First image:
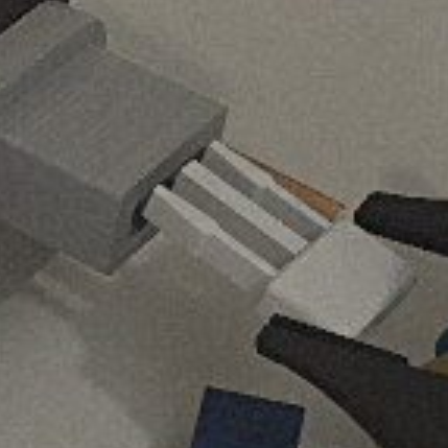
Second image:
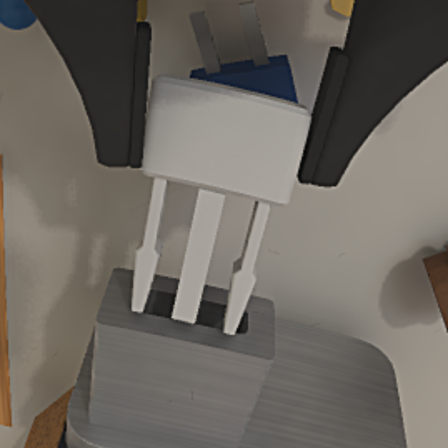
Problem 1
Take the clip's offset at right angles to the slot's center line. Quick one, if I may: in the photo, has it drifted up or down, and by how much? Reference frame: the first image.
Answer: Up, 3 mm

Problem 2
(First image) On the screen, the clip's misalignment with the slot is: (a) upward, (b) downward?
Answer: (a) upward

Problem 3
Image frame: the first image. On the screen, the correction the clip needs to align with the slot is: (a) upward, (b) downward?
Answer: (b) downward

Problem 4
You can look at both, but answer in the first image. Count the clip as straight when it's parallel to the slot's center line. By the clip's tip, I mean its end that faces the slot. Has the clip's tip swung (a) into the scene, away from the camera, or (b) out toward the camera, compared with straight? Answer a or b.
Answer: b

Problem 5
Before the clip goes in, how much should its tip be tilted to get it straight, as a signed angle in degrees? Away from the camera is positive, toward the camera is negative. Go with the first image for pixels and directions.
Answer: +7°

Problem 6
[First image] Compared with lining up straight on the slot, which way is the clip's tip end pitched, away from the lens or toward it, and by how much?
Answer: Toward the lens, 7°

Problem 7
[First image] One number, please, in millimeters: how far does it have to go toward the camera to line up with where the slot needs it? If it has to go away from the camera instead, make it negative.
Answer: -1 mm

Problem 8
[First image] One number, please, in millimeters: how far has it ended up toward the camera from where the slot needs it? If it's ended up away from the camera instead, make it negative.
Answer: +1 mm

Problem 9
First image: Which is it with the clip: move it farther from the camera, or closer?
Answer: Move it farther from the camera, 1 mm.

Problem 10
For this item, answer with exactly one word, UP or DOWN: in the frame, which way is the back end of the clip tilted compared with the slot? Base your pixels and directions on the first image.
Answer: DOWN
